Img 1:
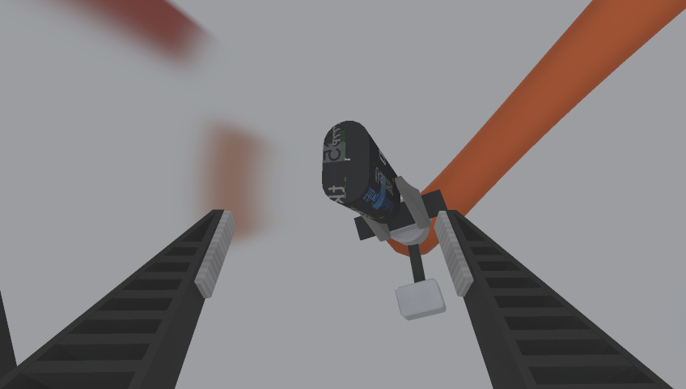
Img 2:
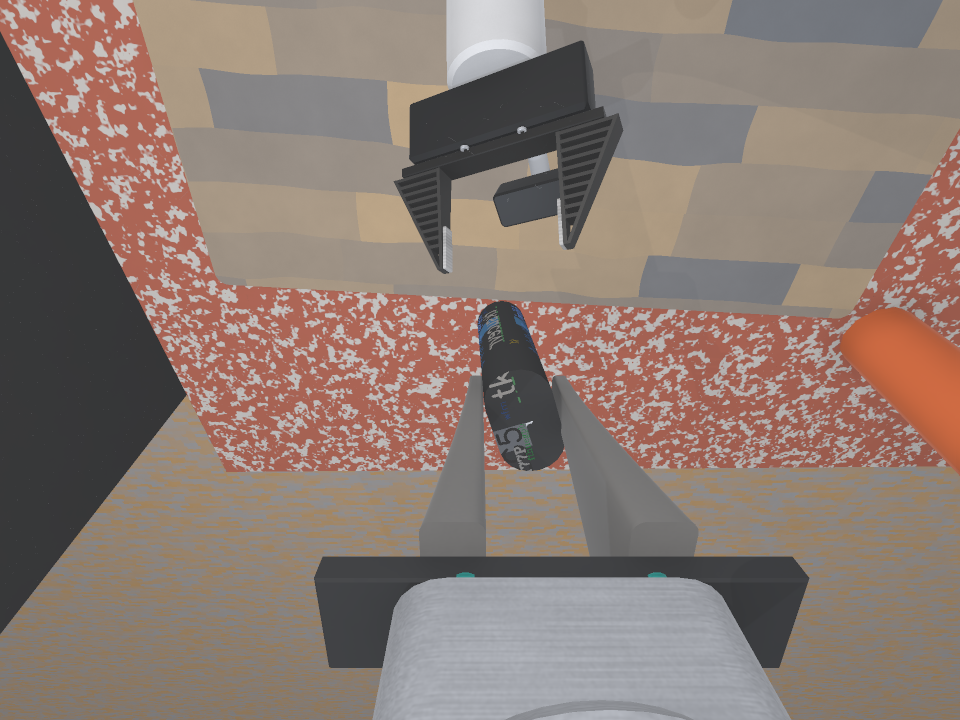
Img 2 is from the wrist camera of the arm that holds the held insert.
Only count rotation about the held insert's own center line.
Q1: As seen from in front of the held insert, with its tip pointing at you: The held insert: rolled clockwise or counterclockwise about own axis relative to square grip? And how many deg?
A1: 17° clockwise

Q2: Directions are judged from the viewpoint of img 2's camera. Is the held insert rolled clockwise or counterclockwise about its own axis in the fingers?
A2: Counterclockwise

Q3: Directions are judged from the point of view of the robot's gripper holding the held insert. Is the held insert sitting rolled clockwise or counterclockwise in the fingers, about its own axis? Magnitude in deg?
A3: 17° counterclockwise
